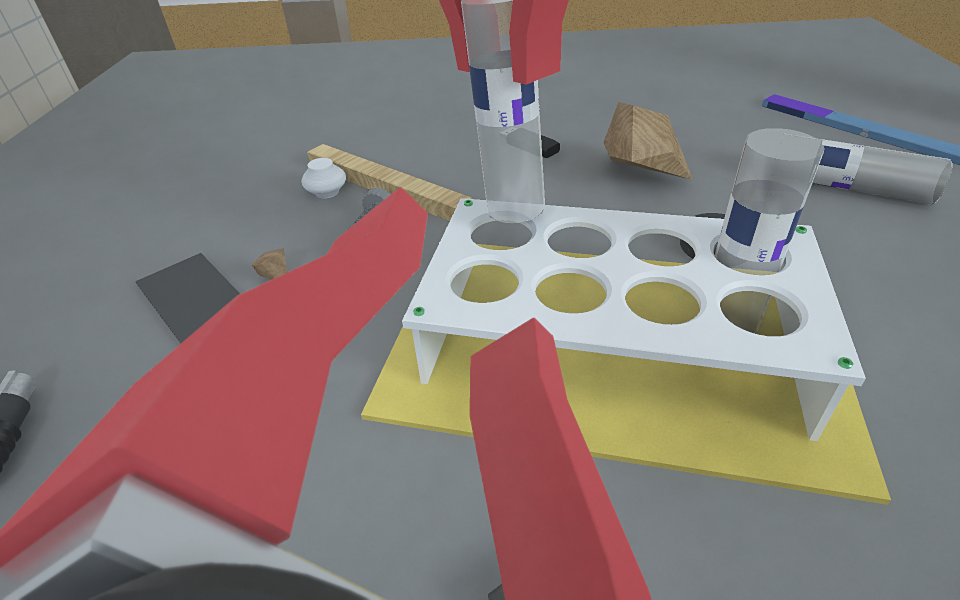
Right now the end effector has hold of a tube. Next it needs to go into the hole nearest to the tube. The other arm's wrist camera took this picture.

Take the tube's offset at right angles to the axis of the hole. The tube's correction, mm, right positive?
-7 mm

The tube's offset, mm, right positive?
7 mm

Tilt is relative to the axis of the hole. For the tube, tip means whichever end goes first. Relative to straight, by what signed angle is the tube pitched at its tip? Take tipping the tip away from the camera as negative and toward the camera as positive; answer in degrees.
+4°

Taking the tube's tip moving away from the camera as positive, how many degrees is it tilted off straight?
-4°

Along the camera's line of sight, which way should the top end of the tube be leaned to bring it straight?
Toward the camera

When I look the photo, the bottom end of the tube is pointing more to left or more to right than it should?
right

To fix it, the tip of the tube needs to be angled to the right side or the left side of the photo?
It needs to be angled to the left side.

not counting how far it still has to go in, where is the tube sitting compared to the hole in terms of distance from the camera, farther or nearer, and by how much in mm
farther, 7 mm

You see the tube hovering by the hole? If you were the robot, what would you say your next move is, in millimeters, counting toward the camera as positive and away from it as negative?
+7 mm
